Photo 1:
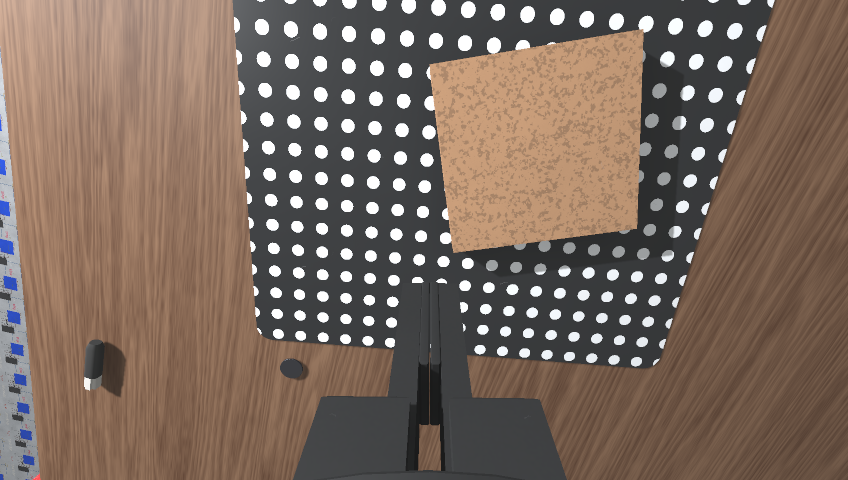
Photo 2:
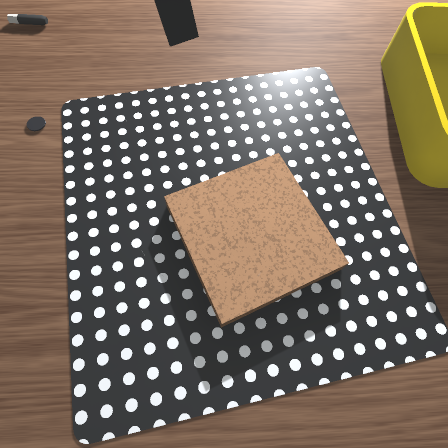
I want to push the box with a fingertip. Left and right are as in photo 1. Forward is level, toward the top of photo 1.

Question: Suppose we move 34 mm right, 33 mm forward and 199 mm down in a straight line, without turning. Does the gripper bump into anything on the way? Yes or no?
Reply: Yes
